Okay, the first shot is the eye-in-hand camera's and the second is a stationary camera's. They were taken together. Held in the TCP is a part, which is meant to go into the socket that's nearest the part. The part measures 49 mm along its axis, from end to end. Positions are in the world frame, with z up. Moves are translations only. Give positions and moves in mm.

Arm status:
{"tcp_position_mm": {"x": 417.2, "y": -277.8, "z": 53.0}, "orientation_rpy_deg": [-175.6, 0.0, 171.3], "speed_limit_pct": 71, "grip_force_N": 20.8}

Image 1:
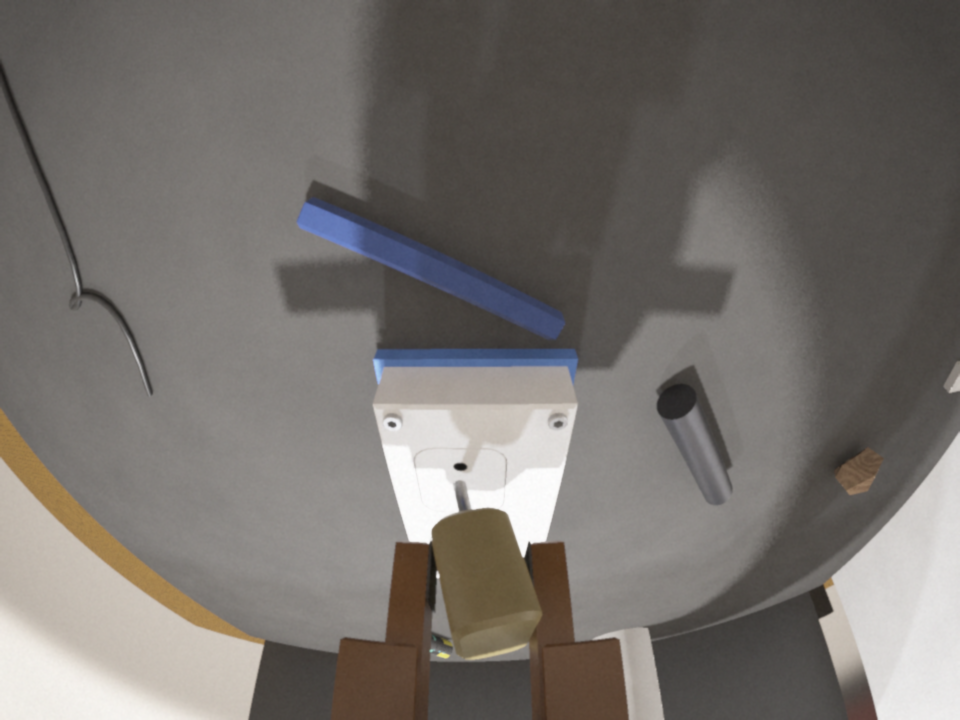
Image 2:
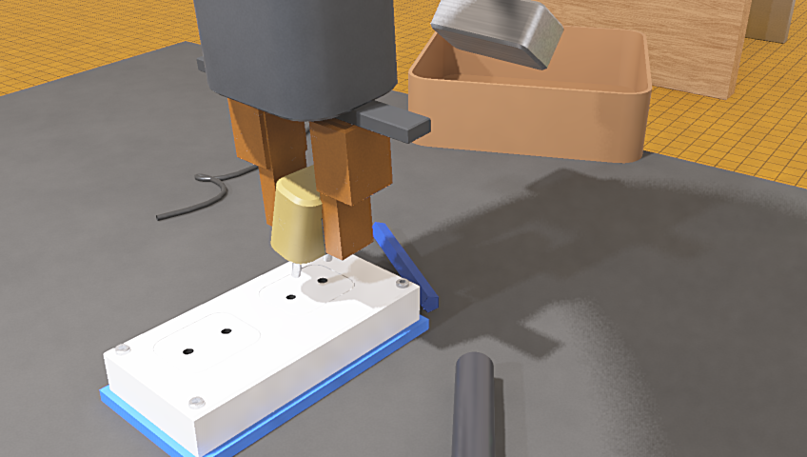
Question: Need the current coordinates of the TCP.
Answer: {"x": 417.2, "y": -277.8, "z": 53.0}
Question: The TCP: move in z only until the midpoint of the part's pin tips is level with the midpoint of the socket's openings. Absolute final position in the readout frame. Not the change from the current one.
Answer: {"x": 417.2, "y": -277.8, "z": 43.7}
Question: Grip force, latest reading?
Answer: 20.8 N
